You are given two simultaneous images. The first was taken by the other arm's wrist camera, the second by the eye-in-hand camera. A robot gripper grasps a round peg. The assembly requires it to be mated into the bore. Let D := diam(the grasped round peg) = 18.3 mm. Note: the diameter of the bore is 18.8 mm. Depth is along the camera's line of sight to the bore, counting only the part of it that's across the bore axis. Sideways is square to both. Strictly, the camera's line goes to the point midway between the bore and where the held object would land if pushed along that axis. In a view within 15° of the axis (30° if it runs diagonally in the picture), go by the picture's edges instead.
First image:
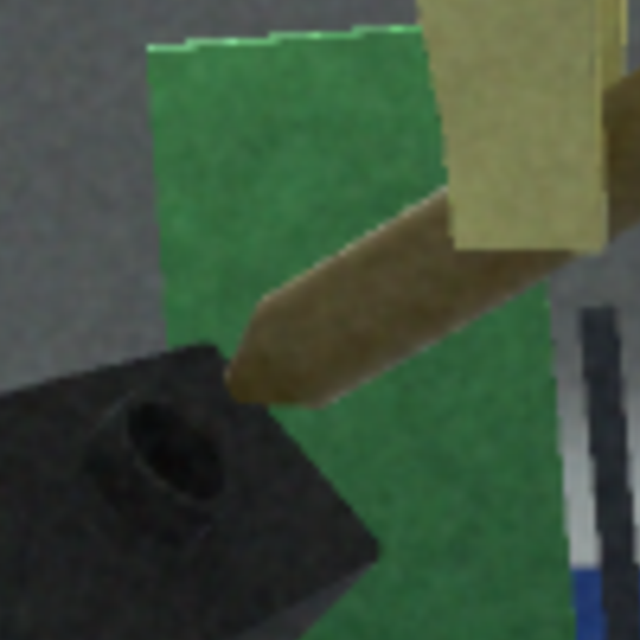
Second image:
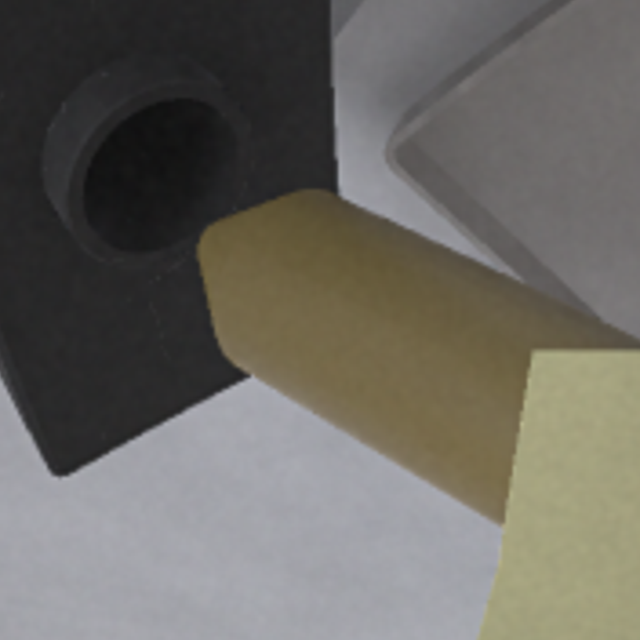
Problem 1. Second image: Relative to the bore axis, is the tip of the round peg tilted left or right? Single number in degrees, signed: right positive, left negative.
-14.8
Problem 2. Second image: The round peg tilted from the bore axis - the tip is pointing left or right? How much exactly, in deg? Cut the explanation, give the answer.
Left, 14.8°
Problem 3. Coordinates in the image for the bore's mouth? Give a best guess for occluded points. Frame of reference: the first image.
[176, 450]
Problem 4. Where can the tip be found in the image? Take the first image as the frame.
[234, 387]
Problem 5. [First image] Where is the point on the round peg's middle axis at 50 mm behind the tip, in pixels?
[511, 222]
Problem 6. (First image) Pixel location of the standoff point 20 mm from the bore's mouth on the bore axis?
[256, 363]
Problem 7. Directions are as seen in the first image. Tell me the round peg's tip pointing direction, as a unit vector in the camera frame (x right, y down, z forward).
[-0.76, 0.54, 0.36]
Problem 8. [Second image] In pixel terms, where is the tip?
[218, 244]
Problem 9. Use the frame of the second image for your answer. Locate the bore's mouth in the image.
[162, 177]
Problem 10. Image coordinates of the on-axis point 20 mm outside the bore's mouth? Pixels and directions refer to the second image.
[240, 272]
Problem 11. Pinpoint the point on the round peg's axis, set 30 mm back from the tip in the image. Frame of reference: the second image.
[437, 362]
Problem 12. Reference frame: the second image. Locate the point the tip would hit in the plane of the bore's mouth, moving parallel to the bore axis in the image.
[163, 177]
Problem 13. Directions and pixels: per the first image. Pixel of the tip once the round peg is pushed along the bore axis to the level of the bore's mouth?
[176, 450]
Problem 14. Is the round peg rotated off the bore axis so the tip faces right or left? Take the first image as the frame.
Left
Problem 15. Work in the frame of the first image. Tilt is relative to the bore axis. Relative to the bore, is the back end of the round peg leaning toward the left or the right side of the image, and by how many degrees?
Toward the right side, 14.8 degrees
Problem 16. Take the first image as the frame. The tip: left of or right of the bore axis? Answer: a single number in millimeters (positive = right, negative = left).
0.1
